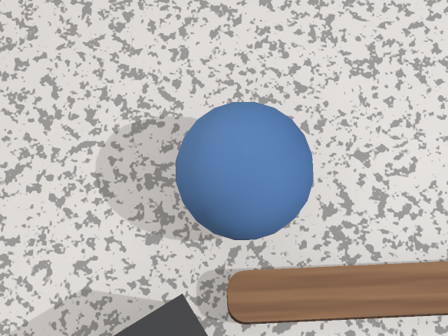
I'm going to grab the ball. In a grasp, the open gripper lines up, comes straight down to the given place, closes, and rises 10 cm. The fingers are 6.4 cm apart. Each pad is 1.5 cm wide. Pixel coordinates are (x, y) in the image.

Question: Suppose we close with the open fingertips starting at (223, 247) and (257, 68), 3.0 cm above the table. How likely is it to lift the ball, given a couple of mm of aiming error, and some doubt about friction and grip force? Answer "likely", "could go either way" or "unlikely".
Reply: could go either way
